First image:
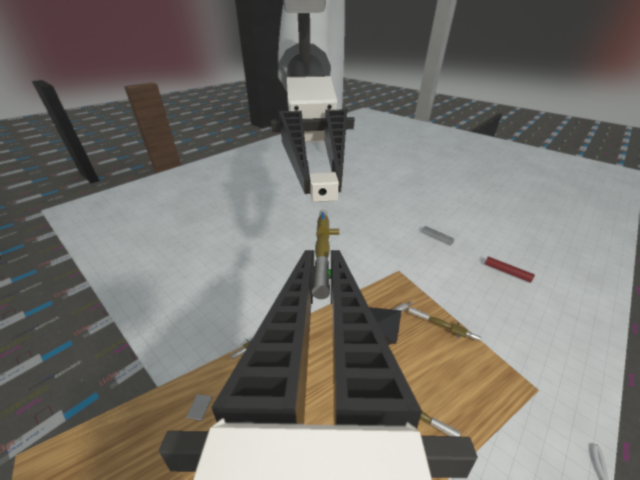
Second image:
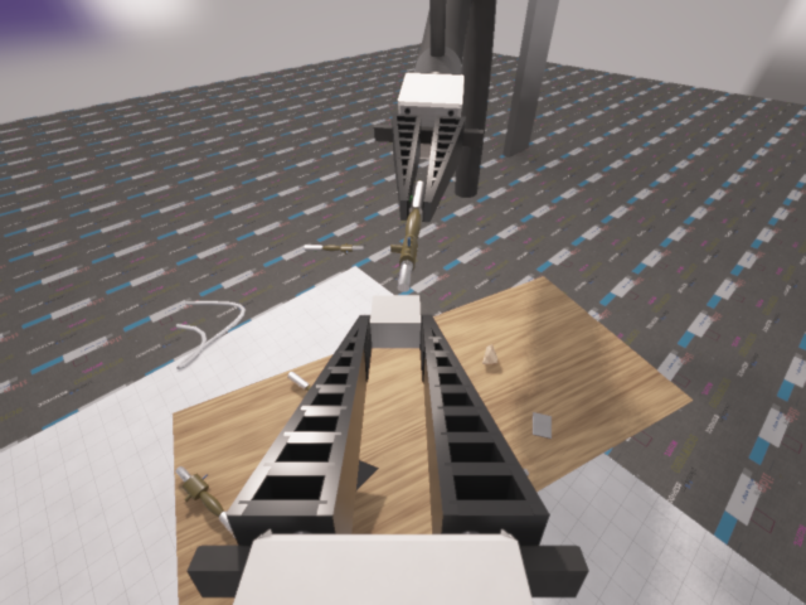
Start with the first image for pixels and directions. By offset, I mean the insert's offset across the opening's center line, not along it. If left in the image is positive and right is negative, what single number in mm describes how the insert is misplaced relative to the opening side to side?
+2.8 mm
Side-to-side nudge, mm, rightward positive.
2.8 mm
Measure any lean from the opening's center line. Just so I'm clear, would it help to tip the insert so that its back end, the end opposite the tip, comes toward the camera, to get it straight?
No
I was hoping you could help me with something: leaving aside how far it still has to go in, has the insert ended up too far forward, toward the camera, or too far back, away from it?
back
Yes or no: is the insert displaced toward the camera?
No
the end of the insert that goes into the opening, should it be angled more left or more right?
left
